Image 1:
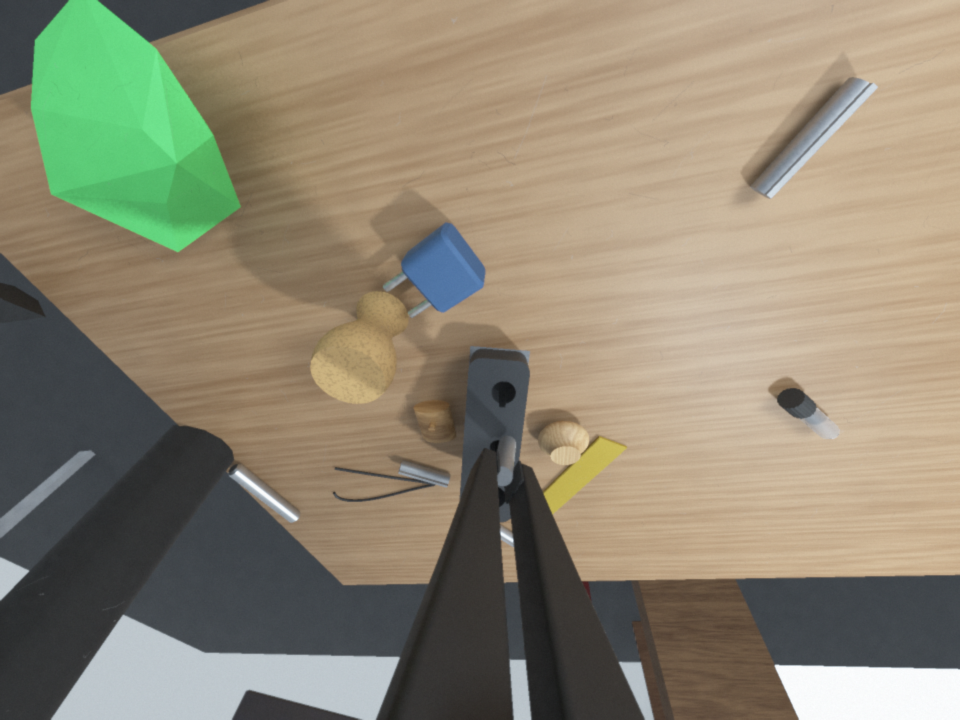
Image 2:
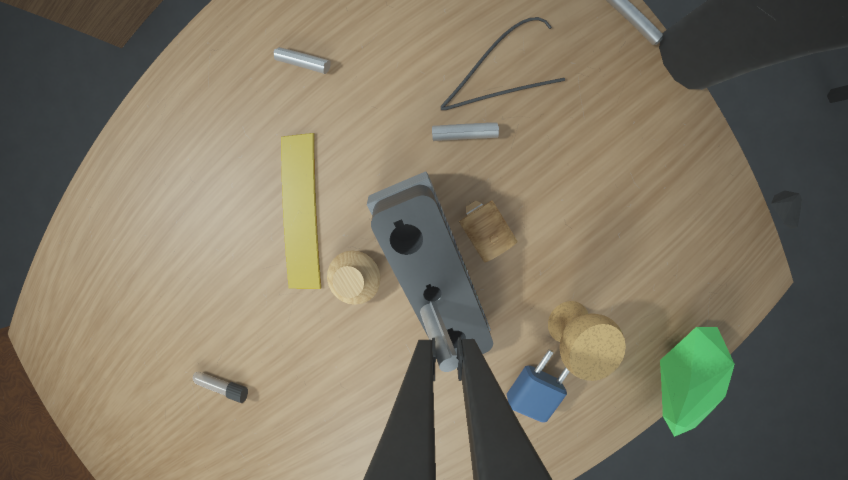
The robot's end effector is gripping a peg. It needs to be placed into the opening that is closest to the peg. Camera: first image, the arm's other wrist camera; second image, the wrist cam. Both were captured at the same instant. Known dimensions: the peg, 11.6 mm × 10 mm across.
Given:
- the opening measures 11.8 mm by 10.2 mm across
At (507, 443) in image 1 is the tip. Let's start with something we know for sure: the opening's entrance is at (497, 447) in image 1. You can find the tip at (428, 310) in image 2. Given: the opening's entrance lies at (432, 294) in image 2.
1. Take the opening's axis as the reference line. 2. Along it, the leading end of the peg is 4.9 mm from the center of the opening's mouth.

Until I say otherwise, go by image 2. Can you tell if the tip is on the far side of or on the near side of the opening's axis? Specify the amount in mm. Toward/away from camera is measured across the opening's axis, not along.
far side, 7.3 mm
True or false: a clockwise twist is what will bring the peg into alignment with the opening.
False
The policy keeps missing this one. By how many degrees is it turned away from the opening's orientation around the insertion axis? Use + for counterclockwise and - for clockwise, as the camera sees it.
-42°
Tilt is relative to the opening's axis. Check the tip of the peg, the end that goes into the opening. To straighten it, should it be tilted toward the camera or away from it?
Away from it
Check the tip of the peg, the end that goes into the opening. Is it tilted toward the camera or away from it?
Toward the camera
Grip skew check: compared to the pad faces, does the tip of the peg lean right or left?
left
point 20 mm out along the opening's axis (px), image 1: (498, 467)
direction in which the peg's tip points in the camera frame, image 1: [0.14, -0.15, 0.98]
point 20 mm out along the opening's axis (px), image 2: (436, 314)
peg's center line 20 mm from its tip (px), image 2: (438, 334)
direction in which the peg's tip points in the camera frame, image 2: [-0.23, -0.49, 0.84]
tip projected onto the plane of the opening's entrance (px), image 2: (428, 305)
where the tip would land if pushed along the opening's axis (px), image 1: (507, 439)
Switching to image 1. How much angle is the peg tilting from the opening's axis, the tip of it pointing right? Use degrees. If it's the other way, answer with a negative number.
+5
